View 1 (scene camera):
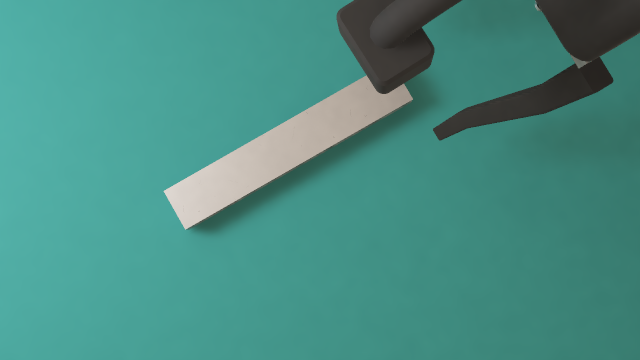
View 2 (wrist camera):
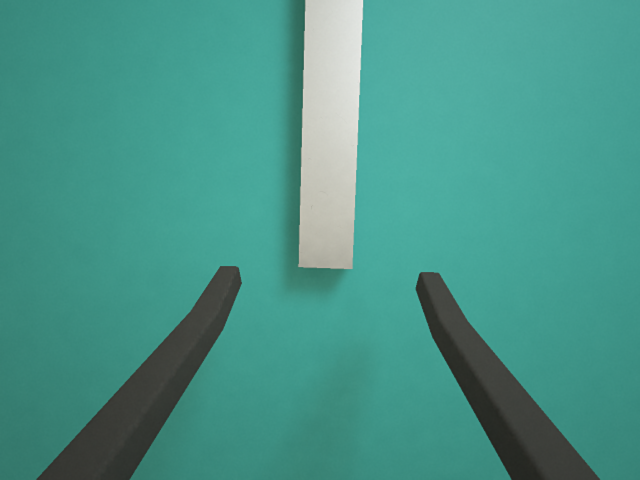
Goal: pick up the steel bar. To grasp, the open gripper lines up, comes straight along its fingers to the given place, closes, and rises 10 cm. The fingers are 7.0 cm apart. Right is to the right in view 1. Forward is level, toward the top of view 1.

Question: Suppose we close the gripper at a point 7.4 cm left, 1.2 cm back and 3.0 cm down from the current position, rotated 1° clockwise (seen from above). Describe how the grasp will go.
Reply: A finger hits the steel bar on the way in.
